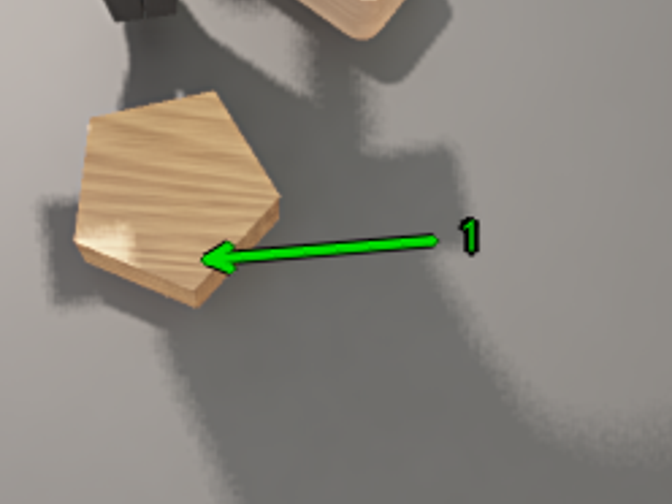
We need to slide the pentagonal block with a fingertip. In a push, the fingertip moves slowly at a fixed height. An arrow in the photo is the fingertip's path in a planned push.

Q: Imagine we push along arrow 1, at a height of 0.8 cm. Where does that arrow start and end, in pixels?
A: From [432, 240] to [208, 259]

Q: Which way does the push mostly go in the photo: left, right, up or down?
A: left

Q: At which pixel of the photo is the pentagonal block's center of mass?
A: [173, 198]

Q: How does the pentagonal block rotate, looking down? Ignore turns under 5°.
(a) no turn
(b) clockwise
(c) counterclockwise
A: b
